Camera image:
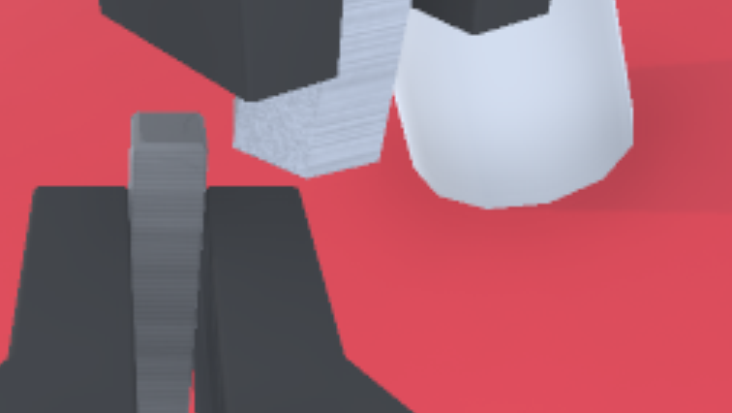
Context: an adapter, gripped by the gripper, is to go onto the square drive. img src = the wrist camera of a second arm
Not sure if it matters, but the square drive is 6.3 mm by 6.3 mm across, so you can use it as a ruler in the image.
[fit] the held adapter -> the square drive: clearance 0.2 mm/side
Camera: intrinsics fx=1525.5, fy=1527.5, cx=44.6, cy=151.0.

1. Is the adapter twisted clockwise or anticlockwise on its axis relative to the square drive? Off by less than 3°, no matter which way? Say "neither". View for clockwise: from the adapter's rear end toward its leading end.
anticlockwise

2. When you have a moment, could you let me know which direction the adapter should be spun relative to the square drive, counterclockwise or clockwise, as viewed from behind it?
Clockwise

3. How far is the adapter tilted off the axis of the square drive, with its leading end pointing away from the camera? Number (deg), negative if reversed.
3

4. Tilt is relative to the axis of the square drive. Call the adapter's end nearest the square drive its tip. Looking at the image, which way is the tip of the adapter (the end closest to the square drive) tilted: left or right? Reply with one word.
left

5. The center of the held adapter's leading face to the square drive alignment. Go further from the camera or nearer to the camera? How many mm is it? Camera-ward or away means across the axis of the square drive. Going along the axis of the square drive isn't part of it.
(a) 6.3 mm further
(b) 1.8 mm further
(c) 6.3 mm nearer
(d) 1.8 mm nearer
b

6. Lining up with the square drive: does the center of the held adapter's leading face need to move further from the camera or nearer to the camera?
further

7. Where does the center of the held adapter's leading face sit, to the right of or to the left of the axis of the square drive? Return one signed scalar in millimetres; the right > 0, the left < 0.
11.3

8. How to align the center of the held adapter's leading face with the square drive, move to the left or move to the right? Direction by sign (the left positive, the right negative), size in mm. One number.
11.3

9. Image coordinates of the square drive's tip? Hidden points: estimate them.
(169, 126)

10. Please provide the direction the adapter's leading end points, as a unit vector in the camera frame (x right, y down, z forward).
[-0.04, 0.82, 0.57]

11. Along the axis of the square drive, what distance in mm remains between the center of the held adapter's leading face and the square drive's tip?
1.4 mm

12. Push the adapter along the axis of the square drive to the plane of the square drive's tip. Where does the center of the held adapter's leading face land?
(302, 148)

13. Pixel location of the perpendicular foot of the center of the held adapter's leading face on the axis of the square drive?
(170, 112)
